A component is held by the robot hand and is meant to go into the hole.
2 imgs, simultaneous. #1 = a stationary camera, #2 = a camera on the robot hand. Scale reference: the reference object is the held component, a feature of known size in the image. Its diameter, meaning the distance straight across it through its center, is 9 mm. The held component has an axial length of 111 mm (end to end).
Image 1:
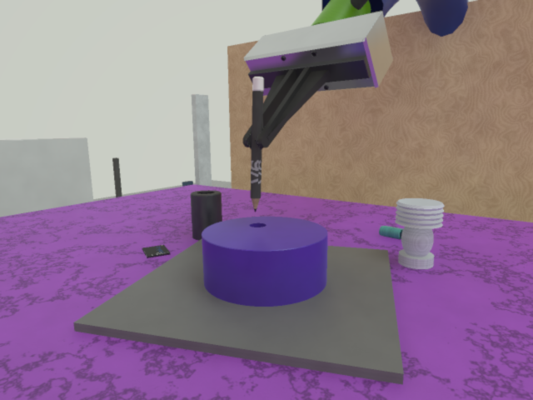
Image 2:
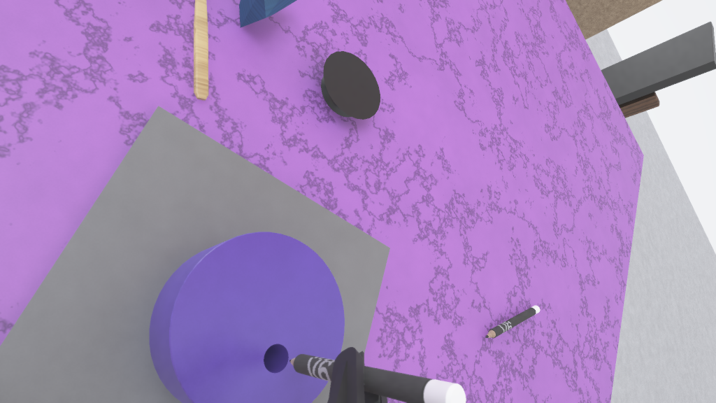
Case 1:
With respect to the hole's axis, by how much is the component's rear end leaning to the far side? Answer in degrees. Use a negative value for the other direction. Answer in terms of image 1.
2
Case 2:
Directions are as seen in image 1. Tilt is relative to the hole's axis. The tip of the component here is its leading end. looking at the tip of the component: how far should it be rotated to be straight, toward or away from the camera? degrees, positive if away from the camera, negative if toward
+2°
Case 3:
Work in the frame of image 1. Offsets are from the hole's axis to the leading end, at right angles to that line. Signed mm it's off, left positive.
2.0 mm
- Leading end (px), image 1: (255, 211)
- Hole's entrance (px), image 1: (257, 225)
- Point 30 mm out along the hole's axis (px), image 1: (257, 190)
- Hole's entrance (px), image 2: (276, 358)
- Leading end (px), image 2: (290, 360)
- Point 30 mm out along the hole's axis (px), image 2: (305, 362)
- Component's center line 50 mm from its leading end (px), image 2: (344, 373)
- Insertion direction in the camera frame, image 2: [-0.62, 0.21, 0.75]
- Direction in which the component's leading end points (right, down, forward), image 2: [-0.59, 0.19, 0.78]
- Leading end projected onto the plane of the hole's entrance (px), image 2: (279, 359)
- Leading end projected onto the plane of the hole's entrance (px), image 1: (255, 225)
